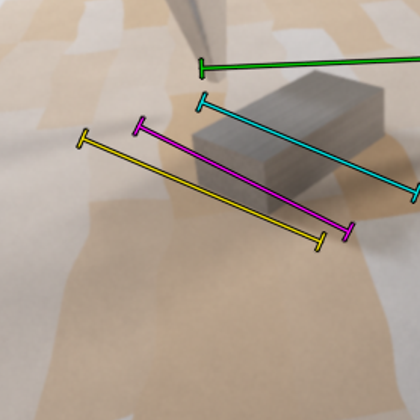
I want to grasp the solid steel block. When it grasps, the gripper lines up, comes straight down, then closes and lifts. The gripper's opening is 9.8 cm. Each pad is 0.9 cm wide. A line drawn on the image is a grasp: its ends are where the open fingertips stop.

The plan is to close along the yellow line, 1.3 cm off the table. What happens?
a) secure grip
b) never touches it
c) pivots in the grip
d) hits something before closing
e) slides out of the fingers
b
